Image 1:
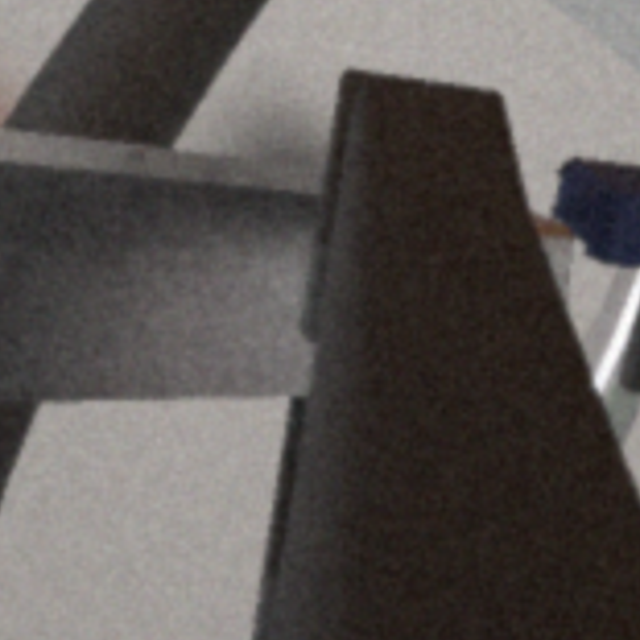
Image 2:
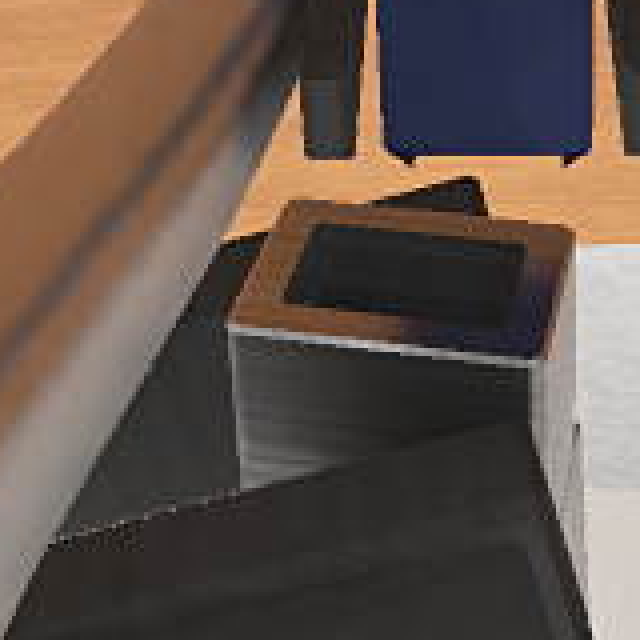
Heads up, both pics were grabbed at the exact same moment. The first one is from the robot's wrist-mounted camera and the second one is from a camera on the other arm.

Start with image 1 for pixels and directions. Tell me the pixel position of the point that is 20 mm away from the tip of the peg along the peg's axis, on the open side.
(362, 184)
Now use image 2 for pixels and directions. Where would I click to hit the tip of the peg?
(488, 138)
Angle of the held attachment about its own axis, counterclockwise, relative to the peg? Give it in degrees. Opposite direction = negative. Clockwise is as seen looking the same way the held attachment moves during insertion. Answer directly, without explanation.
9.5
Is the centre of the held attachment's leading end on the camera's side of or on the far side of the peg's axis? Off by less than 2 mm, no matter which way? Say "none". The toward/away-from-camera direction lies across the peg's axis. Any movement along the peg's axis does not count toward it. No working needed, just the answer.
Camera's side
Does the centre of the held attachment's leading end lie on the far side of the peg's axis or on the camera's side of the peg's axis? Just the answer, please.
Camera's side
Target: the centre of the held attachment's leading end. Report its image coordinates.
(406, 272)
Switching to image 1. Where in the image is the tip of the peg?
(572, 207)
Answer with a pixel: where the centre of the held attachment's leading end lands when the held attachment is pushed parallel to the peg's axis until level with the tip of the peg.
(578, 286)
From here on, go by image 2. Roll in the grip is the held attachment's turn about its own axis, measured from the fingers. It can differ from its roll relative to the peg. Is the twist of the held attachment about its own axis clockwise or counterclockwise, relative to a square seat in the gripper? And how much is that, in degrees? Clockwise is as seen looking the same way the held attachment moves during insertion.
Counterclockwise, 16.9 degrees
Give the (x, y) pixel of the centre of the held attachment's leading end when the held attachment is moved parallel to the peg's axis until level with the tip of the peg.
(403, 200)
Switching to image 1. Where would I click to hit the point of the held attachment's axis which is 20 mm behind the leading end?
(303, 269)
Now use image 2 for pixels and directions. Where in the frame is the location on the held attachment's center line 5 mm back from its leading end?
(409, 347)
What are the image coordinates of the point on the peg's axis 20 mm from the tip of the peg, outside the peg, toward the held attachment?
(493, 416)
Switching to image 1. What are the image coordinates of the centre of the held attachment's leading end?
(529, 282)
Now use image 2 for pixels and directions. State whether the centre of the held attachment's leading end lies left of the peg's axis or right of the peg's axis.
Left
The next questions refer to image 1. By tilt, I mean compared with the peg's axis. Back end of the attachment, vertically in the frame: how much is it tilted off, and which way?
1.6°, down
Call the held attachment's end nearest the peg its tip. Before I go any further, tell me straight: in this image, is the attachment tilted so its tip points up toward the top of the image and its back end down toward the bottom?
Yes
